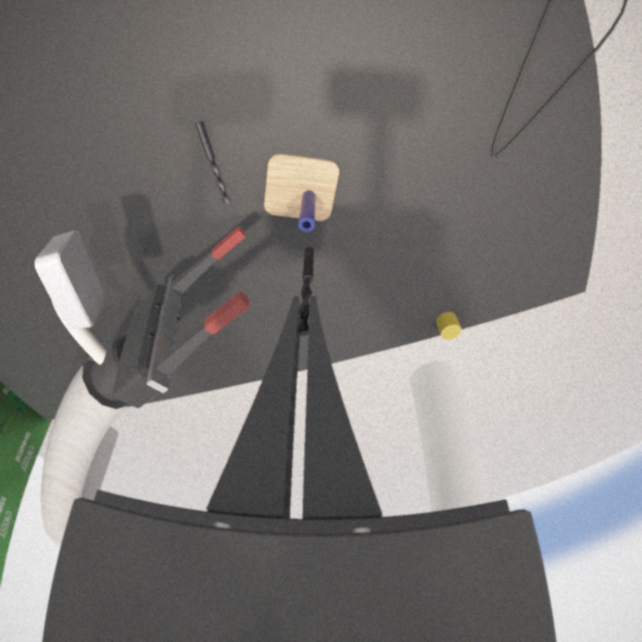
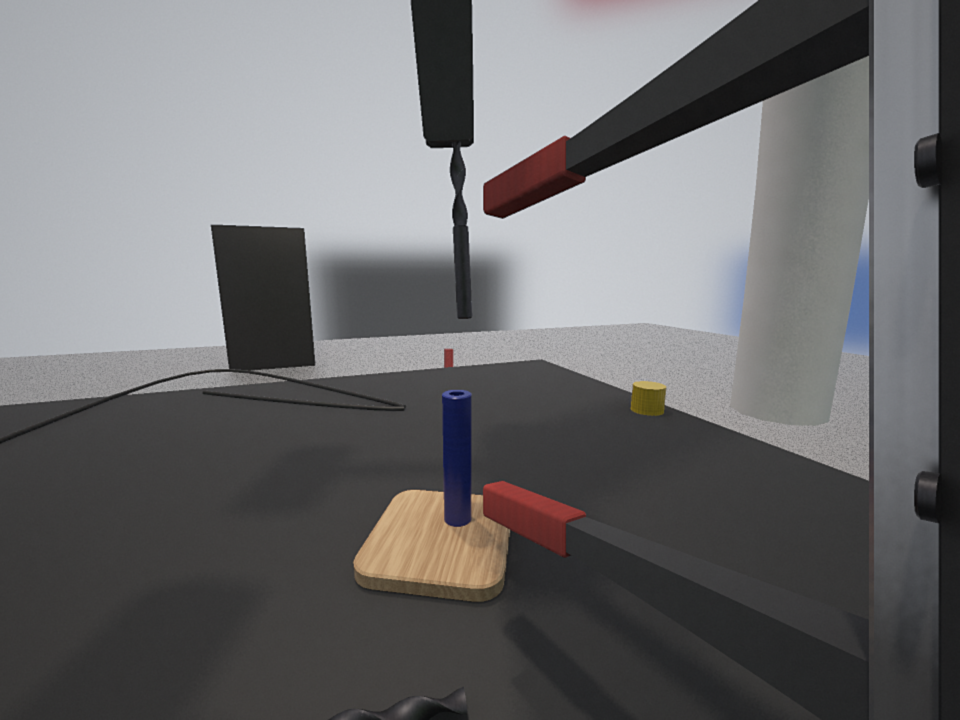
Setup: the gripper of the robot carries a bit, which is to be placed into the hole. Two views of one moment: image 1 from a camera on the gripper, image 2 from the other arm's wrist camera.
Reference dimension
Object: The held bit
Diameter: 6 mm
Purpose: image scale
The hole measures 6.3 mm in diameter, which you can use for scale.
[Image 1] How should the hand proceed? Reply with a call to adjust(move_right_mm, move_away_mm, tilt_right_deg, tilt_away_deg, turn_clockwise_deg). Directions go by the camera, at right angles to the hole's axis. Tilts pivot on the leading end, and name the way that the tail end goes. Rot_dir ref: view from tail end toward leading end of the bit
adjust(-3.1, -3.0, 0, 2, 0)
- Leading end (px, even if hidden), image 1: x=309, y=250
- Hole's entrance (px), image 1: x=306, y=225
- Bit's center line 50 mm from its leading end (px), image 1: x=306, y=297
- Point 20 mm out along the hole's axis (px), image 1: x=305, y=238
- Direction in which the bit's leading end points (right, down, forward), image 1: [0.00, -0.65, 0.76]
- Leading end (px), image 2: x=464, y=318
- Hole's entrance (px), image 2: x=456, y=393
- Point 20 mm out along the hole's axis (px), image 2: x=456, y=344
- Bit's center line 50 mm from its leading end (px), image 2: x=458, y=181
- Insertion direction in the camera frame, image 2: [0.00, 0.98, 0.21]
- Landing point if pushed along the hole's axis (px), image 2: x=465, y=391
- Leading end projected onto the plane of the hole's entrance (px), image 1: x=310, y=229
